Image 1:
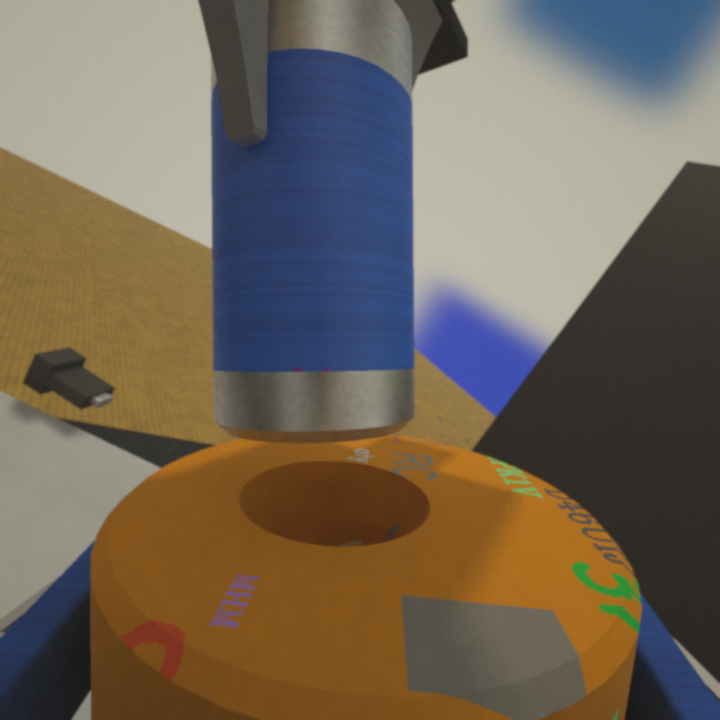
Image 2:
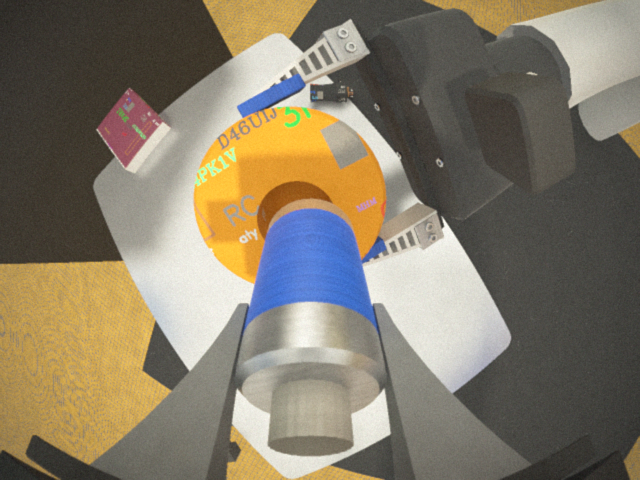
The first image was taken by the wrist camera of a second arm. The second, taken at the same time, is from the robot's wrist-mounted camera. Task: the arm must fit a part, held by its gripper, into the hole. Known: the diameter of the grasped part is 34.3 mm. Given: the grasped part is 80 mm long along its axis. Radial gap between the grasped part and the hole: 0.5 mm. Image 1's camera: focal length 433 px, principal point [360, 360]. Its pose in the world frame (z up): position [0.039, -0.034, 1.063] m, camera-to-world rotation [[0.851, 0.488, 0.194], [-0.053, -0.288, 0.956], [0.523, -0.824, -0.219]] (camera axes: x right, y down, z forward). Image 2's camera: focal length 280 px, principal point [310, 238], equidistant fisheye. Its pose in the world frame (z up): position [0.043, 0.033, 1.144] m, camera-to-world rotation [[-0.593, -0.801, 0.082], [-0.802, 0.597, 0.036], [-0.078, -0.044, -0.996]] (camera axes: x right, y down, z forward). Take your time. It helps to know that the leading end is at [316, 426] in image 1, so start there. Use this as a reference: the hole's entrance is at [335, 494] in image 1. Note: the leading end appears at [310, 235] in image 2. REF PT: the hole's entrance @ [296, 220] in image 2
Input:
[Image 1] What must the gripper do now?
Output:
Tilt the part's tail end 4.2° to the right and 7.3° nearer to the camera, pivoting on its leading end. Shift the part 4.3 mm to the right and 3.5 mm further from the camera. Then guide it straight in.
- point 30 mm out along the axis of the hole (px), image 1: [346, 336]
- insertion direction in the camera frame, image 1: [-0.07, 0.99, 0.12]
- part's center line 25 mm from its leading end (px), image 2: [310, 275]
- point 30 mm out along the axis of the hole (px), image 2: [298, 250]
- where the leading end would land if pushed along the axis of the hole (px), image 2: [308, 223]
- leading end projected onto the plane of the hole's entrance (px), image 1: [312, 502]
